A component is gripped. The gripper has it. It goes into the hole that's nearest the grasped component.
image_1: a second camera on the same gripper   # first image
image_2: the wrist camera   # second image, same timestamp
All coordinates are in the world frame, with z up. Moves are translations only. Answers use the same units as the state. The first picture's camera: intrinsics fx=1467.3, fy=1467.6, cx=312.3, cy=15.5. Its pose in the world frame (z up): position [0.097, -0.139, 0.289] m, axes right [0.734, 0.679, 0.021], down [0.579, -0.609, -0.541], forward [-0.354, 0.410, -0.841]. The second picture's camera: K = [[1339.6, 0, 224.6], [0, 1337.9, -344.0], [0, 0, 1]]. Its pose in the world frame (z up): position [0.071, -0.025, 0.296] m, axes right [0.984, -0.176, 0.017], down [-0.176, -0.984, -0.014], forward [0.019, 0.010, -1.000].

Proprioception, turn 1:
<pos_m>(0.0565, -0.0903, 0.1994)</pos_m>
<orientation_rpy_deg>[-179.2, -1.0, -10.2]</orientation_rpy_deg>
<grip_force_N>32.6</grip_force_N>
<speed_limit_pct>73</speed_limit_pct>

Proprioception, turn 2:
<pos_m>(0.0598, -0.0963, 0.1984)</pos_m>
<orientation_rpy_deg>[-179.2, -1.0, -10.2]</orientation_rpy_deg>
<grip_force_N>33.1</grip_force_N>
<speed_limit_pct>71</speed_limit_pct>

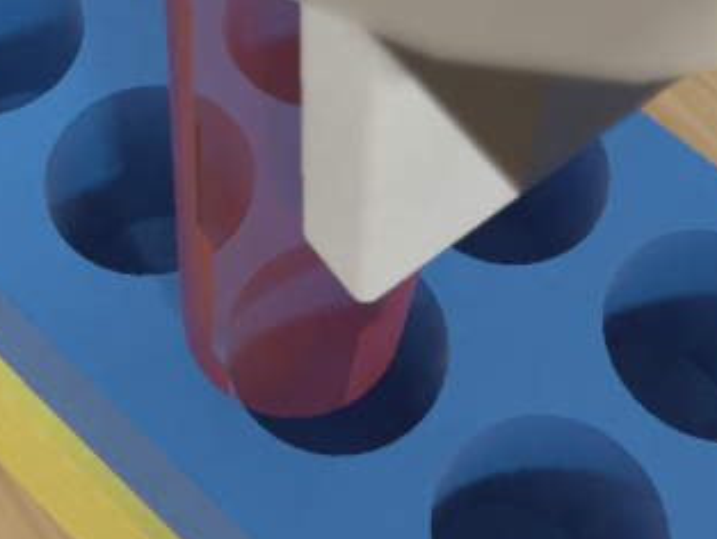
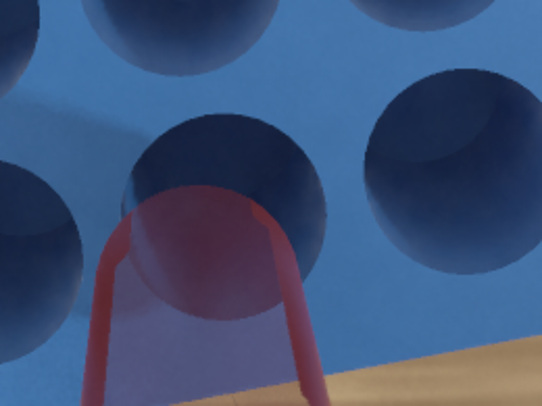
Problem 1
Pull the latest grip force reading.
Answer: 33.1 N
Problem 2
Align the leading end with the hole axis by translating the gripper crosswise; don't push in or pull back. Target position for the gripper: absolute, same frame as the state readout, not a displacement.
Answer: (0.0637, -0.0928, 0.1984)
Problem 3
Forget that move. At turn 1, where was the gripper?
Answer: (0.0565, -0.0903, 0.1994)
